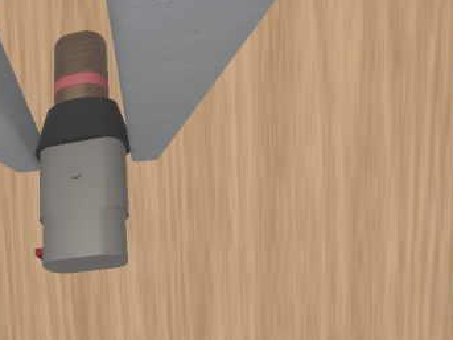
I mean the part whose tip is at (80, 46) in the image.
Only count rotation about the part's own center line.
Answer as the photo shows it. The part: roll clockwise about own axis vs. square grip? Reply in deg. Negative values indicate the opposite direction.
-9

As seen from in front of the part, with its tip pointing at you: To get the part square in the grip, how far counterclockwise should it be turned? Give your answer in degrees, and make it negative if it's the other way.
9
